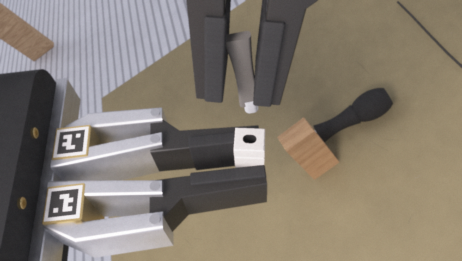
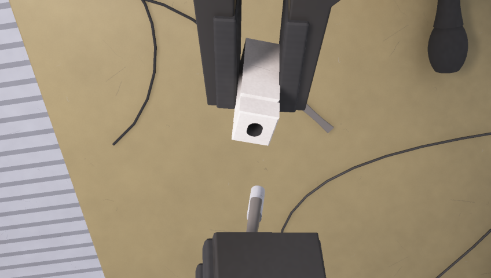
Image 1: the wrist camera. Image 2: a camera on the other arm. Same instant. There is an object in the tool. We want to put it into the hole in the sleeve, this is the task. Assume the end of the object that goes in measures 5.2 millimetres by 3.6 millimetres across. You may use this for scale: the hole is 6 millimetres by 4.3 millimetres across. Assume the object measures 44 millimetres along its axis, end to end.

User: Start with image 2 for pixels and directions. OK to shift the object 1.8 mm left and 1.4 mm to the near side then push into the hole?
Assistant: No. Tilt the object's back end 5 degrees right and 5 degrees to the far side, pivoting on its tip. Twist it 10 degrees clockwise, as seen from its back end. Then make that move, and guide it straight in.
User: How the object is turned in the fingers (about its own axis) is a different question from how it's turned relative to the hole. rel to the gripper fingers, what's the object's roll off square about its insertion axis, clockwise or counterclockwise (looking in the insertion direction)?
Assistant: counterclockwise
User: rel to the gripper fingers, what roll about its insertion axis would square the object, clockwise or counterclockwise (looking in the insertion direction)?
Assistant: clockwise
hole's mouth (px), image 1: (249, 139)
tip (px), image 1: (251, 109)
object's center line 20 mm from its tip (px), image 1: (246, 81)
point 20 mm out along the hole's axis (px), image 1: (248, 112)
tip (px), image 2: (258, 191)
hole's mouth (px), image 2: (254, 130)
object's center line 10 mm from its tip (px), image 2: (253, 223)
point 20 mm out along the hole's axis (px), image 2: (251, 189)
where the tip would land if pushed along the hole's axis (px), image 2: (260, 133)
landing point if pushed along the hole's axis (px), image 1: (252, 134)
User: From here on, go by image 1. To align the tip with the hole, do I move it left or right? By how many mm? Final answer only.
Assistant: left, 1.2 mm
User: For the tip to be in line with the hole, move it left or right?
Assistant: left
